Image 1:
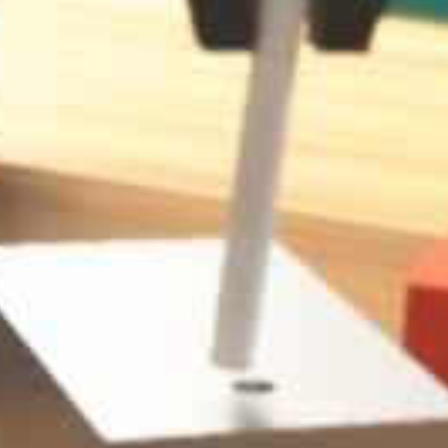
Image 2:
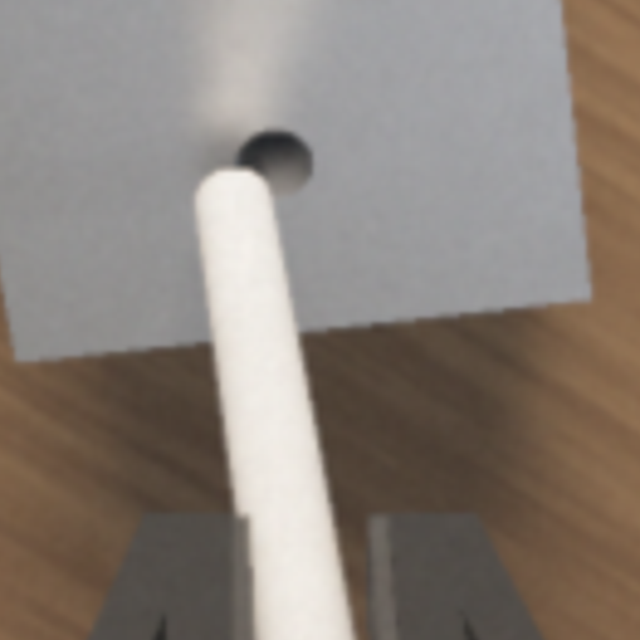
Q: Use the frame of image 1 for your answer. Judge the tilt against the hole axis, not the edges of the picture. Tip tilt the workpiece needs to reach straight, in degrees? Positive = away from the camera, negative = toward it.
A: +2°
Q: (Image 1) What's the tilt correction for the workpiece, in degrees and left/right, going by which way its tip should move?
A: 5° right
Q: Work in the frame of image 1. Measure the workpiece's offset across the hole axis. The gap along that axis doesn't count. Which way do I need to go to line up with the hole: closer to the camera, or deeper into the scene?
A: Deeper into the scene.
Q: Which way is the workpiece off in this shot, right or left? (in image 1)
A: It's off to the left.
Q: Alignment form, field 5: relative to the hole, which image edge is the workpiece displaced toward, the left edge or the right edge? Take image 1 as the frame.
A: Left edge
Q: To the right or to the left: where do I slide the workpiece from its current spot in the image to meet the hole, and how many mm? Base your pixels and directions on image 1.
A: To the right, 2 mm
